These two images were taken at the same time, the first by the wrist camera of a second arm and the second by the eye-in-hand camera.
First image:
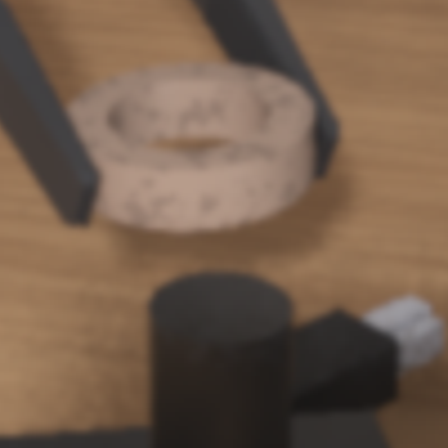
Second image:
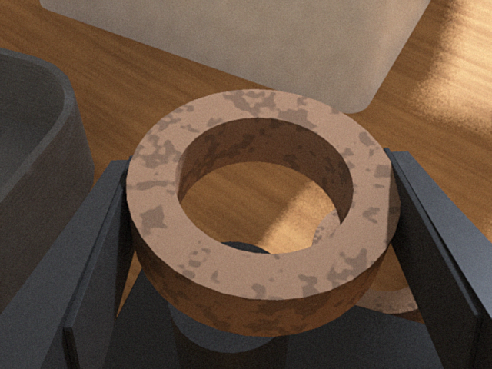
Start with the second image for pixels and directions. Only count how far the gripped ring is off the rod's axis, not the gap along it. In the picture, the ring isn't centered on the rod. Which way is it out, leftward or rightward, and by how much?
Rightward, 4.3 mm
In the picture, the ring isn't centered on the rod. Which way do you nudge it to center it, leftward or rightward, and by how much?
Leftward, 4.3 mm
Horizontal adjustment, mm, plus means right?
-4.3 mm
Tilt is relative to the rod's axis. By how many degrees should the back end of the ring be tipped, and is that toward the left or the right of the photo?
3°, toward the left.
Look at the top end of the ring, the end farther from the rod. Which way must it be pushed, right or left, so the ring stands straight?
Left
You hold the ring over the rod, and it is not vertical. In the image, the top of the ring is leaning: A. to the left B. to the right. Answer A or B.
B
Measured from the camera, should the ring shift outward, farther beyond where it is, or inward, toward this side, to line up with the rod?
Outward
